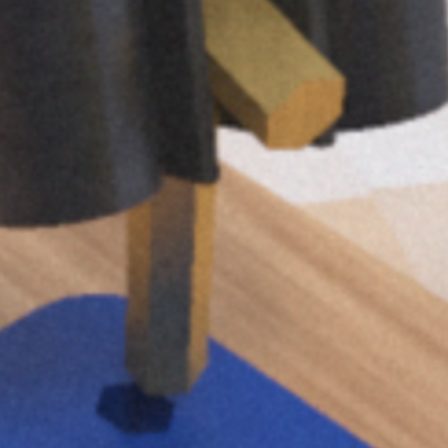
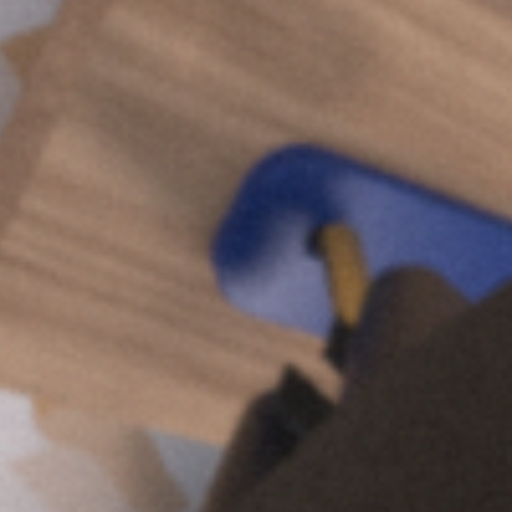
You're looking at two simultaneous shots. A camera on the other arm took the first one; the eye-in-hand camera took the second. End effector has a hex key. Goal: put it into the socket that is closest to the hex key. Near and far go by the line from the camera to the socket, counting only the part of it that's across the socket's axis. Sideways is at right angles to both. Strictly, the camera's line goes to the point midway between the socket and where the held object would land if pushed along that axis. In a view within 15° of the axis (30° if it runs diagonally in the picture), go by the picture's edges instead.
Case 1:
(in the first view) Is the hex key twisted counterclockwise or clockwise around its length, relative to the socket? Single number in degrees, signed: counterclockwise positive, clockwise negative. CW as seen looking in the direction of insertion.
-15

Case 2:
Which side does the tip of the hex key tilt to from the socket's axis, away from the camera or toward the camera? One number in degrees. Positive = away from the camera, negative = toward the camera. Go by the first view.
13

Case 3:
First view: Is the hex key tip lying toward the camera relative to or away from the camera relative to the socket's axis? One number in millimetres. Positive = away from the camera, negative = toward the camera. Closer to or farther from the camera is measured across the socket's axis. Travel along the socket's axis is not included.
2.1

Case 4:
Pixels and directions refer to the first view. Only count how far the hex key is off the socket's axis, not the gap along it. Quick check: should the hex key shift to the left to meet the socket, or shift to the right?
It should shift to the left.

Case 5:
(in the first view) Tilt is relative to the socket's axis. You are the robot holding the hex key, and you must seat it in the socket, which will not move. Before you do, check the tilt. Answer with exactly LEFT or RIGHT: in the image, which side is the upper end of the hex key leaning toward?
LEFT
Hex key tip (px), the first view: (165, 369)
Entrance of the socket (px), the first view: (135, 408)
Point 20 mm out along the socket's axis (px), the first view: (190, 186)
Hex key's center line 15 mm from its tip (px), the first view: (170, 231)
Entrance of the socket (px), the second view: (323, 242)
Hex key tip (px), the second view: (338, 235)
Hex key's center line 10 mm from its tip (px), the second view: (350, 289)
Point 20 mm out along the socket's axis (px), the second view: (369, 323)
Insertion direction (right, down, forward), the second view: [-0.26, -0.44, 0.86]
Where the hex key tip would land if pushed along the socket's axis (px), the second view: (333, 227)
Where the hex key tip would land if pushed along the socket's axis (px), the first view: (159, 394)

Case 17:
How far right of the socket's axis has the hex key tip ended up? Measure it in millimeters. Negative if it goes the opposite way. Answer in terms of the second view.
2.1

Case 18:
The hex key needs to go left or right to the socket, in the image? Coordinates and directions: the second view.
Left

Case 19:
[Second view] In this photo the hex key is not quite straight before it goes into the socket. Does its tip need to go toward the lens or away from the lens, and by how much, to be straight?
Away from the lens, 9°

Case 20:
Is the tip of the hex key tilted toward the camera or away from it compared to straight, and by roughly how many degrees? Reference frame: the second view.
Toward the camera, 9°
